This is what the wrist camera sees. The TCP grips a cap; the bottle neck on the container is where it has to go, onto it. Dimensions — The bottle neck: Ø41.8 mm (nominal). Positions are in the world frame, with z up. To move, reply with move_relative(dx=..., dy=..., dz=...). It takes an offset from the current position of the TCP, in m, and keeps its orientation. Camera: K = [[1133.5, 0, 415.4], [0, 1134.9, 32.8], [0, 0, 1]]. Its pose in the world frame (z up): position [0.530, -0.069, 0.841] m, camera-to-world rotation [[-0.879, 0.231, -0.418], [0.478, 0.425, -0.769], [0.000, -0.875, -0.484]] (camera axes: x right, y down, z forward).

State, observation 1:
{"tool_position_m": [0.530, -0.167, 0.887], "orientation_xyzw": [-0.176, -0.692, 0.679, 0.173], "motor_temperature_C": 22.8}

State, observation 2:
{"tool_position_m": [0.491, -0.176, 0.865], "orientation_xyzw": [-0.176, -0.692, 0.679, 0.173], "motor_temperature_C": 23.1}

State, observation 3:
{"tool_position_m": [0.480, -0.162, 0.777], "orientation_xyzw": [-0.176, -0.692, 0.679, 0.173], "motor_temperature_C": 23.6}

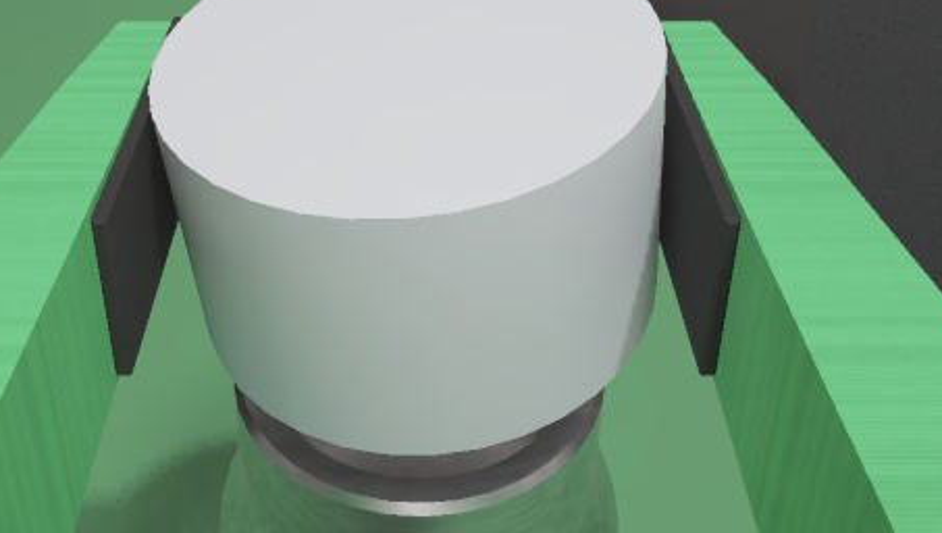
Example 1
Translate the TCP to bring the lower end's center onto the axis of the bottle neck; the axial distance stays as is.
move_relative(dx=0.001, dy=-0.001, dz=0.000)

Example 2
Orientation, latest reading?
[-0.176, -0.692, 0.679, 0.173]
